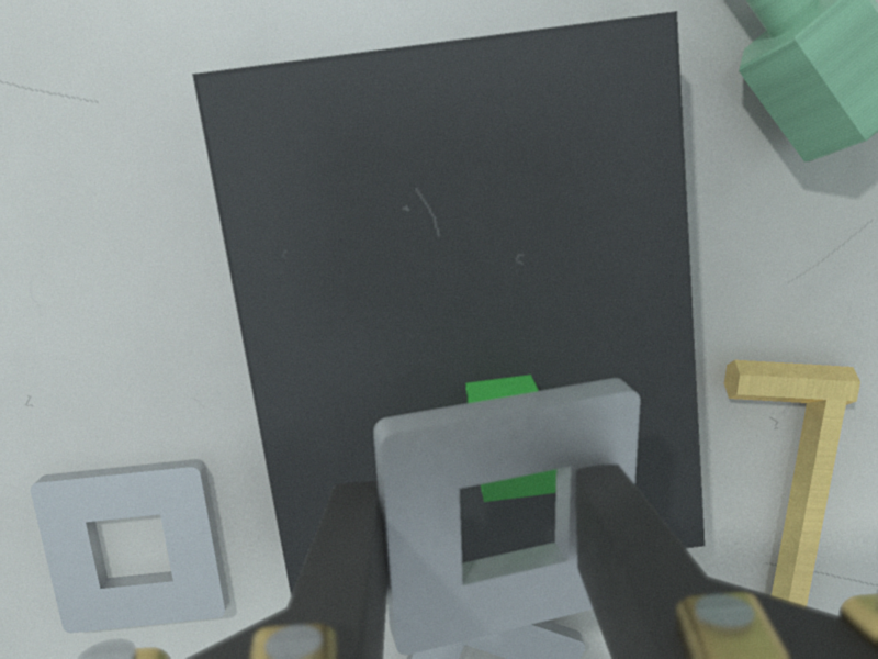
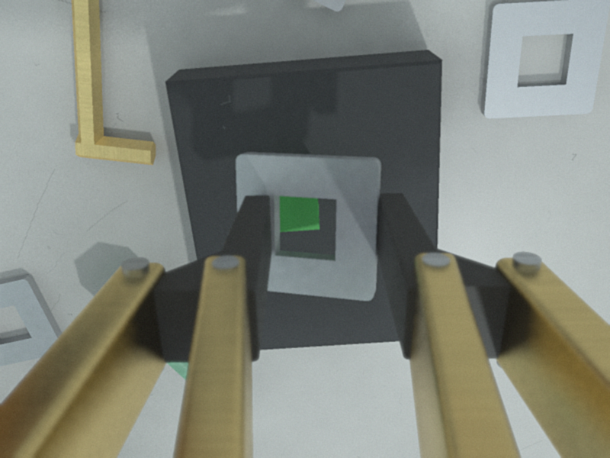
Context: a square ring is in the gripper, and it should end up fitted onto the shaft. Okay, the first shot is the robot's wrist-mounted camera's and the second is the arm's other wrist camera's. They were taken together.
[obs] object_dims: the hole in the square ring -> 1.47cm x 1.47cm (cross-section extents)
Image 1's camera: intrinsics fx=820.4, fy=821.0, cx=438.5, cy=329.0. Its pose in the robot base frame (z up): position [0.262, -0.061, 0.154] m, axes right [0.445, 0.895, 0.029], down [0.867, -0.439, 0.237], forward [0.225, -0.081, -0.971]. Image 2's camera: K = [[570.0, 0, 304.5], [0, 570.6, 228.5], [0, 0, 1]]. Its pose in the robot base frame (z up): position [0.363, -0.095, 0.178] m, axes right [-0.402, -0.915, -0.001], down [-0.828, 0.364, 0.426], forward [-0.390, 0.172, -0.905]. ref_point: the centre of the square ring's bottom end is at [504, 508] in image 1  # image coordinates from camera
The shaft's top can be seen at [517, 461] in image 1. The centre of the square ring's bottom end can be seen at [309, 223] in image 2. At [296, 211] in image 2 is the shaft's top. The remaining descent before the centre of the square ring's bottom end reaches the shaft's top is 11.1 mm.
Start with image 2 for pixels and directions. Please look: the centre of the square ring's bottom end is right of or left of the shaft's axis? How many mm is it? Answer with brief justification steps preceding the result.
Leading end at [309, 223], shaft at [296, 211]
Gap along the axis ≈ 11.1 mm
Pushed straight on, it lands at [308, 205]
Its miss has a component of 12.3 px right
Scale that way ≈ 3.89 px/mm
Offset = 12.3 / 3.89 = 3.2 mm
=> 3.2 mm right
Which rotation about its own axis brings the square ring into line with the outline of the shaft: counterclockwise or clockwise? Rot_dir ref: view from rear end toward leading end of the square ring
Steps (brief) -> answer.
Across its leading end, its midline runs from [243, 218] to [378, 228]
Matched to the shaft, that would run from [244, 222] to [378, 224]
So it's rolled about 3° clockwise
=> counterclockwise
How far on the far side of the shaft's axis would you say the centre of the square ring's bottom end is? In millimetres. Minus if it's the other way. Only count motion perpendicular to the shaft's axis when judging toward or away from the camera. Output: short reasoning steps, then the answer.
Image 2: leading end at [309, 223], shaft at [296, 211]
Image 1: leading end at [504, 508], shaft at [517, 461]
Let g be the gap along the axis, d the offset away from image 2's camera, and s the offset to the right in image 2
s ≈ 3.2 mm
In image 2 it looks 2.8 mm out along the axis: 0.4 g + 0.92 d - 0.02 s = 2.8
In image 1 it looks 5.2 mm out along the axis: 0.41 g - 0.88 d - 0.24 s = 5.2
Solving: g = 11.0 mm, d = -1.7 mm
=> -1.7
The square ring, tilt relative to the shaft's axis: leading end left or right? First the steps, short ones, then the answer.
Leading end at [309, 223]
10 mm back along its center line: [298, 235]
If it were straight, that would be at [309, 242]
The difference has a component of 11.1 px left
At about 4.49 px/mm, that's 11.1 / 4.49 = 2.5 mm
Its rear end leans asin(2.5 / 10) = 14° that way, so its leading end points right
=> right
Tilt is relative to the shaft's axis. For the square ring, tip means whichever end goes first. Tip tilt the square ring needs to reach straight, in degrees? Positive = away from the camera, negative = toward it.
-9°
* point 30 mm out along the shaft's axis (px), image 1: [551, 570]
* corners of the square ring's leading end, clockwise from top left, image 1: [372, 419], [624, 375], [613, 581], [389, 635]
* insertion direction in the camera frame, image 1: [-0.03, -0.24, 0.97]
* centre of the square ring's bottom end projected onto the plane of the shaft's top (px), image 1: [496, 473]
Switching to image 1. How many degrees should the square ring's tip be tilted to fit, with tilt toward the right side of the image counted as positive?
12°
